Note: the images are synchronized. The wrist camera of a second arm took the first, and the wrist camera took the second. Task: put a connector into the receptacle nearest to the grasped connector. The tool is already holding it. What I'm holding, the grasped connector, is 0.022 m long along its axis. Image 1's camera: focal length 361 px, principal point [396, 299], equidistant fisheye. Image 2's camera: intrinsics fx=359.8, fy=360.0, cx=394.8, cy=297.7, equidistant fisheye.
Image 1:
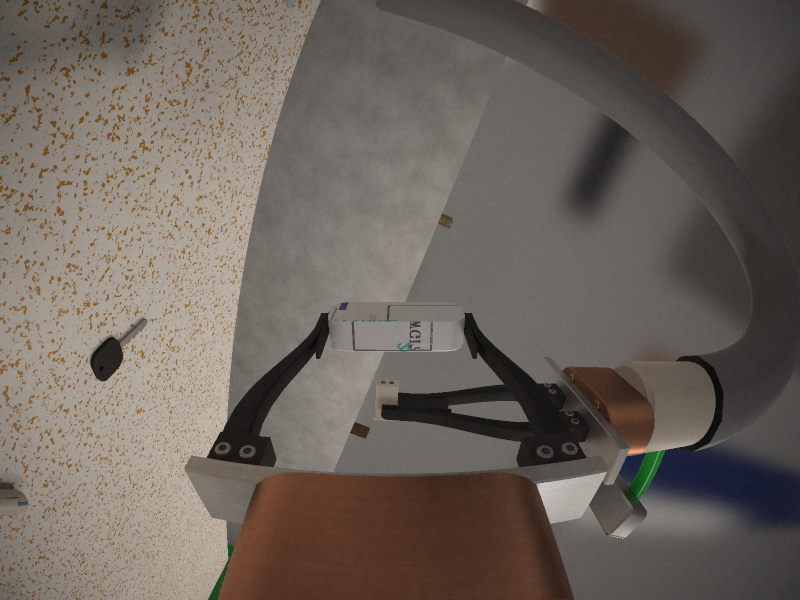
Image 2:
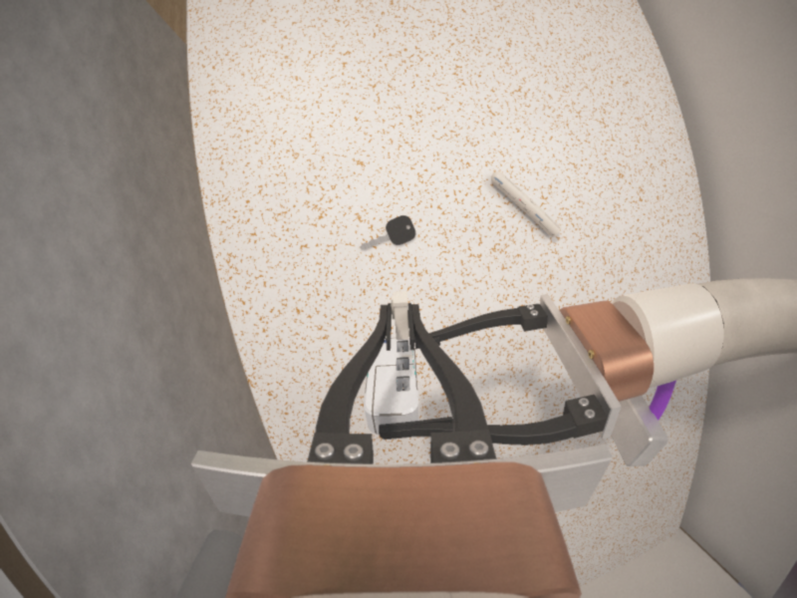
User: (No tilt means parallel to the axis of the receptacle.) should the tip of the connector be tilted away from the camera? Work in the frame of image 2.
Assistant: yes
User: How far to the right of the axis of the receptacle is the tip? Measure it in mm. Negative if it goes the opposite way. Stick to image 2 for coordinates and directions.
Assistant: 1.3
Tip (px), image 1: [387, 382]
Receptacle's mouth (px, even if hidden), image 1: [386, 345]
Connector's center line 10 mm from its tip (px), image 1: [386, 398]
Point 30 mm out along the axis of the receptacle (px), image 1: [387, 396]
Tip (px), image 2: [402, 334]
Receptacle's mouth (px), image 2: [402, 363]
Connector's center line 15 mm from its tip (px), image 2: [401, 309]
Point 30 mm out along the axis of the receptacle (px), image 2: [398, 318]
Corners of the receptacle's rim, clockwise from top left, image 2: [396, 357], [409, 356], [409, 370], [396, 370]
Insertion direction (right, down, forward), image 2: [0.08, 0.87, 0.48]
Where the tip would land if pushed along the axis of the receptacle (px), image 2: [405, 363]
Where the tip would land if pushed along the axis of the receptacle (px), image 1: [387, 347]
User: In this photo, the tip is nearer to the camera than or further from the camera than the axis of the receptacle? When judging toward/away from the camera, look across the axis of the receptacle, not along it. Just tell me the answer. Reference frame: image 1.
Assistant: Nearer
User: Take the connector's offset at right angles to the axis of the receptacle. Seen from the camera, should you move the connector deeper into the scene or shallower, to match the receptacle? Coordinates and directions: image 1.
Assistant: Deeper
